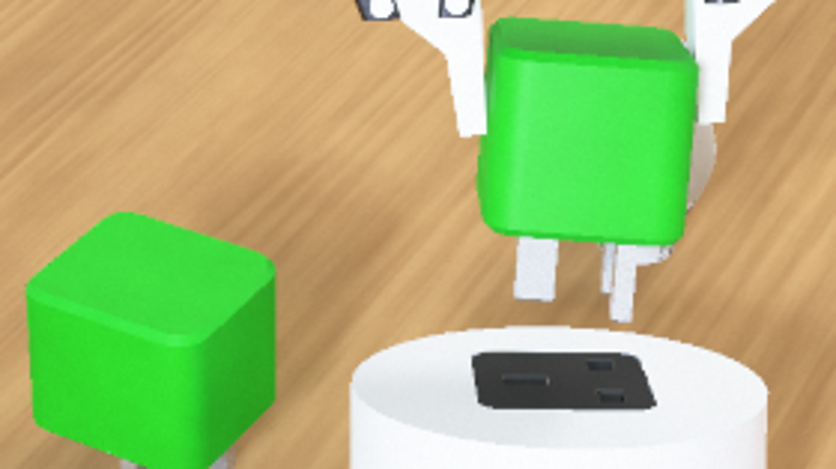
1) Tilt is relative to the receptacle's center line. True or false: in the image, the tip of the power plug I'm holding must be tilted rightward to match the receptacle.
True

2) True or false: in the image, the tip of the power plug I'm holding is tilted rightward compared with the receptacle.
False

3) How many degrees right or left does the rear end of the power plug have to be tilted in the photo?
3.6° left.

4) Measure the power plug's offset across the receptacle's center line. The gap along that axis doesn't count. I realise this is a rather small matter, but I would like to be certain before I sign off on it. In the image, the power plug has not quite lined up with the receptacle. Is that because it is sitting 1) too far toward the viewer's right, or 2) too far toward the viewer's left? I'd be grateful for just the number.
1

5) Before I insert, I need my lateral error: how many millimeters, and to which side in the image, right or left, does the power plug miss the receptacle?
1.2 mm, right

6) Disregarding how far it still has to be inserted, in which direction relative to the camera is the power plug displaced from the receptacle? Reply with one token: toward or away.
toward

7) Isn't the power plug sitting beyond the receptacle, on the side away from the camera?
No

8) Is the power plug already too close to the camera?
Yes
